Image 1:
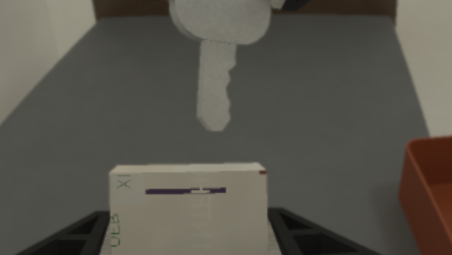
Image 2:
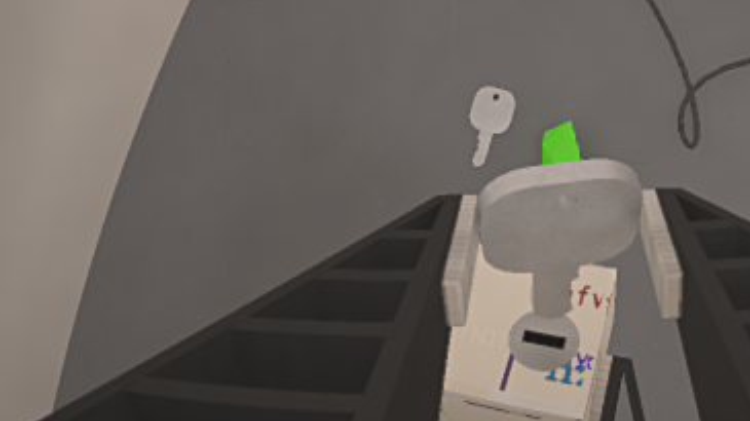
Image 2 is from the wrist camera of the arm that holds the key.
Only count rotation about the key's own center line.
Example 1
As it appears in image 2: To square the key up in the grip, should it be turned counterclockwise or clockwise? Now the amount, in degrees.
9° clockwise
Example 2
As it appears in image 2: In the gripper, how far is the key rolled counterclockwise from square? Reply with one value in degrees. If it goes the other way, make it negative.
9
